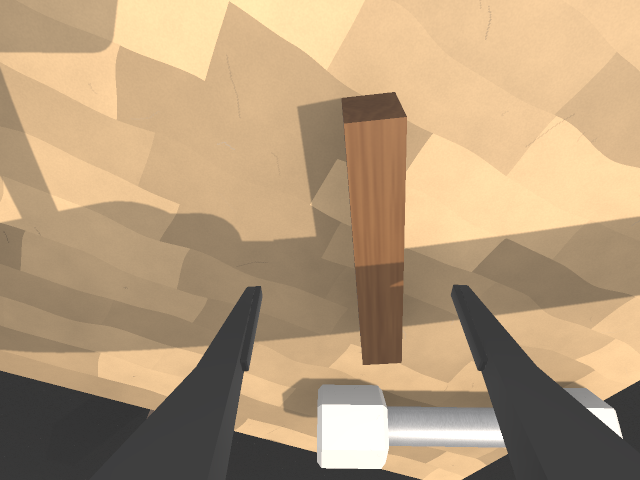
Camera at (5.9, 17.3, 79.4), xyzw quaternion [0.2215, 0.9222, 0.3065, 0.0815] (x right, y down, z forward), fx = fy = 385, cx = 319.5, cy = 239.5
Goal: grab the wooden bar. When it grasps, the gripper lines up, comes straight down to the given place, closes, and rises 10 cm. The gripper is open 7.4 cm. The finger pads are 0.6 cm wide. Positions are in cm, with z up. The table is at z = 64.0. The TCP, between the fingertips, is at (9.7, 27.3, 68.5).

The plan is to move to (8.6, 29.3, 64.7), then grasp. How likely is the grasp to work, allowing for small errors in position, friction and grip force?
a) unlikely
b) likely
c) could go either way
b
